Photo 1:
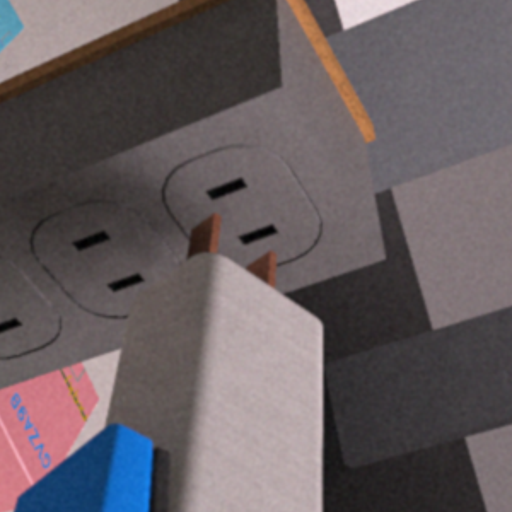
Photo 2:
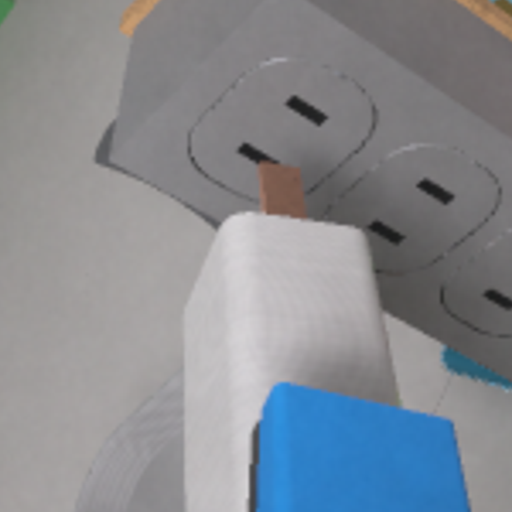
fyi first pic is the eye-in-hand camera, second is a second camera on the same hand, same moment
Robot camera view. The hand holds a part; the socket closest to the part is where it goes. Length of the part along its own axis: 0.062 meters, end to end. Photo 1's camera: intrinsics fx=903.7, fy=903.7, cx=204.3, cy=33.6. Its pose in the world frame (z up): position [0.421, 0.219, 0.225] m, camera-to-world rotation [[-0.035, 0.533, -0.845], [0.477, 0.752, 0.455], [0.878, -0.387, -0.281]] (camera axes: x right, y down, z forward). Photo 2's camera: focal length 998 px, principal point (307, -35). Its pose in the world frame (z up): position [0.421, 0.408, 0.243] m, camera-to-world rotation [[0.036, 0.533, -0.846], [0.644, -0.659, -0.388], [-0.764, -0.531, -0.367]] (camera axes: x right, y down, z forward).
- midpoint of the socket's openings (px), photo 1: (242, 212)
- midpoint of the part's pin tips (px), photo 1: (234, 240)
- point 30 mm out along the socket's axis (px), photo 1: (242, 346)
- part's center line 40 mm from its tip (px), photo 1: (210, 462)
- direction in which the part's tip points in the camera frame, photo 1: [0.11, -0.57, 0.81]
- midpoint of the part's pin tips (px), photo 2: (265, 193)
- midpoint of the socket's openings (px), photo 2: (281, 134)
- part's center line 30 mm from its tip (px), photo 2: (283, 366)
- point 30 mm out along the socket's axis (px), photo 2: (284, 280)
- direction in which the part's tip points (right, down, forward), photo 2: [-0.11, -0.57, 0.81]
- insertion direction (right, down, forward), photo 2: [-0.04, -0.53, 0.85]
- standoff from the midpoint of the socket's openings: 10.7 mm
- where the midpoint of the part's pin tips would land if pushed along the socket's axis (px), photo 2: (265, 146)
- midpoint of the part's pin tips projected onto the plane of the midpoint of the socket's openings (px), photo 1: (234, 197)
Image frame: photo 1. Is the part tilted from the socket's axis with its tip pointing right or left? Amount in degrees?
right, 4°
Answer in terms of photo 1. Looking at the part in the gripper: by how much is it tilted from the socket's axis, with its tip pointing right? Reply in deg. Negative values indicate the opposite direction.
4
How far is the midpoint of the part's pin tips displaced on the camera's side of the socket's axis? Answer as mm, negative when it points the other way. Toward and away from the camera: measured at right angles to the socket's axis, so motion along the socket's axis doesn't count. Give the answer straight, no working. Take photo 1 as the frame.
3.6
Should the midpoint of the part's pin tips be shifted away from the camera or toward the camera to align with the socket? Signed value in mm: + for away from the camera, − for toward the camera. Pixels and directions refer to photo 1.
3.6
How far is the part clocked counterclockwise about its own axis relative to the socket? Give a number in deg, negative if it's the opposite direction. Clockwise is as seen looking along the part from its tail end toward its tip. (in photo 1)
21
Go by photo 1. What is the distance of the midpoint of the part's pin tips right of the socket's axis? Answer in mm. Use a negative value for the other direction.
-1.5
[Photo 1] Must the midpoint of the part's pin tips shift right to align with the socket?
yes
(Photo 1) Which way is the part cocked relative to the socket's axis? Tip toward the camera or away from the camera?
toward
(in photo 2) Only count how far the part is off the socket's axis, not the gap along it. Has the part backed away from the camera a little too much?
Yes
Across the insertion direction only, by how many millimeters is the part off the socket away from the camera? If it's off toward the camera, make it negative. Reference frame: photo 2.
+2.7 mm
